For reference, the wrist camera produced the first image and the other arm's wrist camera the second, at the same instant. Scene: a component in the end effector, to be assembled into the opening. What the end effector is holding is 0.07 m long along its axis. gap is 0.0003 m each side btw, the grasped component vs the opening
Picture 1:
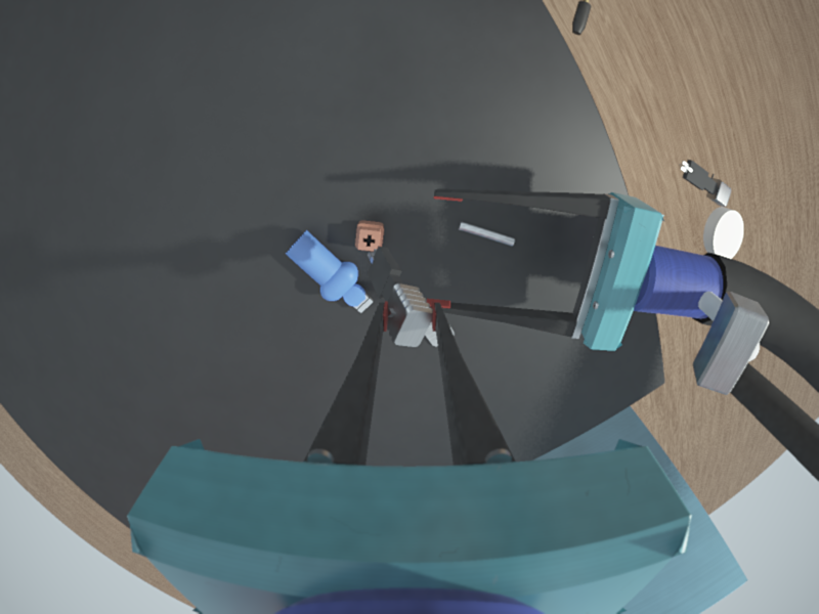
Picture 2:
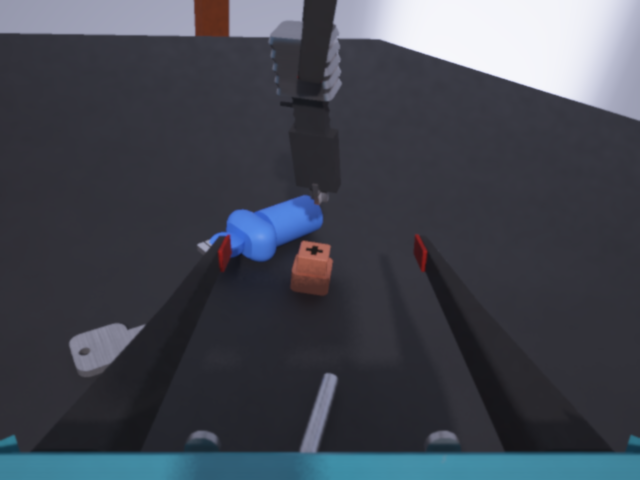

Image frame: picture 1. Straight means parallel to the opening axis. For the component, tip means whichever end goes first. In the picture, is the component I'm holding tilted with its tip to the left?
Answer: Yes
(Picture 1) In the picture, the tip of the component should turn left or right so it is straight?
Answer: right
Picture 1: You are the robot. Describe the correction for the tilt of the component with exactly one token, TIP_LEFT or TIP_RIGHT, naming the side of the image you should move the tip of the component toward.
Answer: TIP_RIGHT
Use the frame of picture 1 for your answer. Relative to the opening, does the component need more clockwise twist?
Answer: No.
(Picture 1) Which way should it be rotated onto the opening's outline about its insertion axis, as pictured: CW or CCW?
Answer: CCW
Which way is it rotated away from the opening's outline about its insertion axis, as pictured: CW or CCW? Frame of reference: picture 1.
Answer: CW
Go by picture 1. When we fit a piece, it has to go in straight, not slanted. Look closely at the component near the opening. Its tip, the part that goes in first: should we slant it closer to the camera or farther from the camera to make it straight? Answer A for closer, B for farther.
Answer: B
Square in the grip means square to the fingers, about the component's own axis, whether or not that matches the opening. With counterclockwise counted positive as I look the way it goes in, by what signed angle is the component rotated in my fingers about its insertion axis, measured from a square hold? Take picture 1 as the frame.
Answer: -24°
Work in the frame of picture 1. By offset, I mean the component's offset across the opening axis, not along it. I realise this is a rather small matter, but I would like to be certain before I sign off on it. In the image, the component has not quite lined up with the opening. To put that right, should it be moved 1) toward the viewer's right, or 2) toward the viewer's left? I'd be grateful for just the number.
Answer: 2
